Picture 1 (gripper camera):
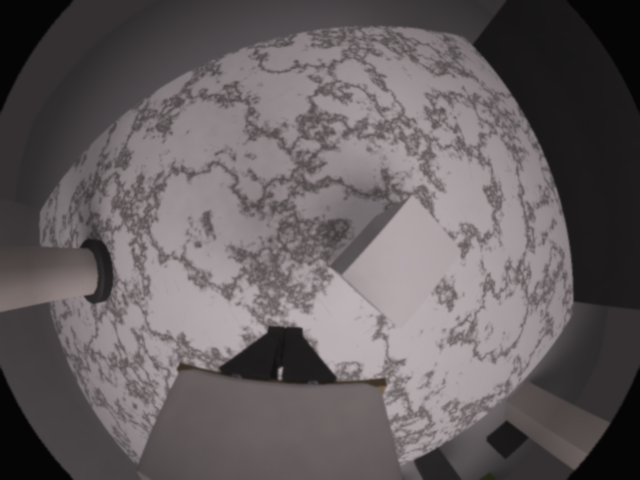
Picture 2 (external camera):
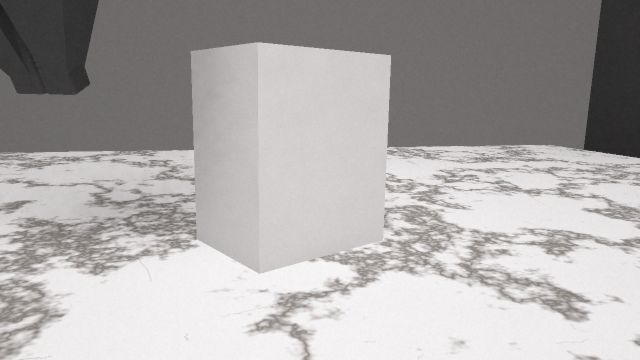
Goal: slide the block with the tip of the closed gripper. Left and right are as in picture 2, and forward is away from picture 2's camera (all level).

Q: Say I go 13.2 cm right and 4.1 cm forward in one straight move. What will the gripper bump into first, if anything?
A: The block
